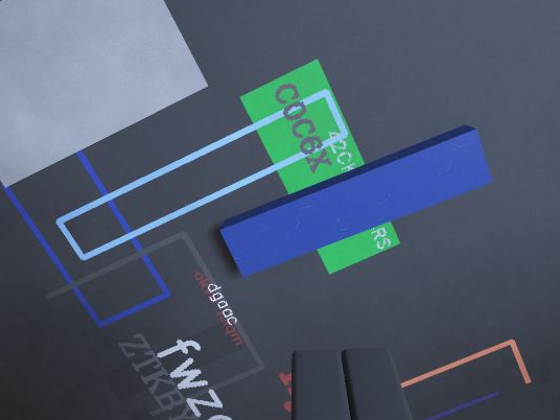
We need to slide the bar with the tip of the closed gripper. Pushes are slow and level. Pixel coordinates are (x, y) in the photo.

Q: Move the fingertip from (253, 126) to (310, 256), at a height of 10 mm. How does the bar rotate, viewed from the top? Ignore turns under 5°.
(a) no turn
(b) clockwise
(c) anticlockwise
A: c
